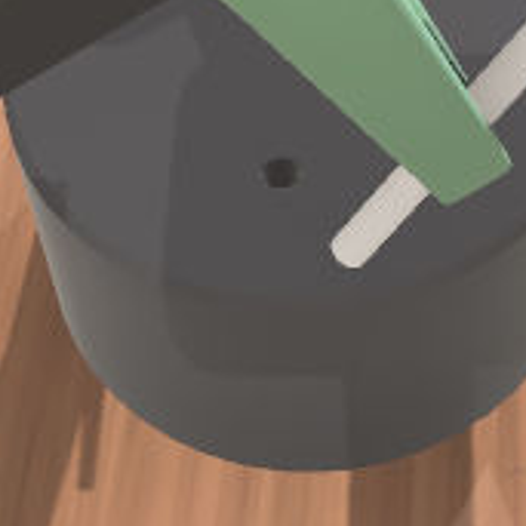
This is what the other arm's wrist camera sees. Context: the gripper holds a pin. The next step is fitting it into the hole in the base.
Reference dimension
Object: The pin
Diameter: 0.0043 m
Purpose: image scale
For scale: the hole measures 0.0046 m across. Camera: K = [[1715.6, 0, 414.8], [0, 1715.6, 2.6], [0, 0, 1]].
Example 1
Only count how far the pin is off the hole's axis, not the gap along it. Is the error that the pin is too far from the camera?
No
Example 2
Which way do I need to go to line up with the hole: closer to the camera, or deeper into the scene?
Deeper into the scene.
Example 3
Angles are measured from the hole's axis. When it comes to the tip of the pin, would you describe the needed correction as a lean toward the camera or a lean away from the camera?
Away
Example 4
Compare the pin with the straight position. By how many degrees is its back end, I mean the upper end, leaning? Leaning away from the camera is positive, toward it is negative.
+8°
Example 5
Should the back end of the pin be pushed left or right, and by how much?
Left, 33°
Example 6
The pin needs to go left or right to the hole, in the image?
Left
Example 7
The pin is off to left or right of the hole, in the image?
Right
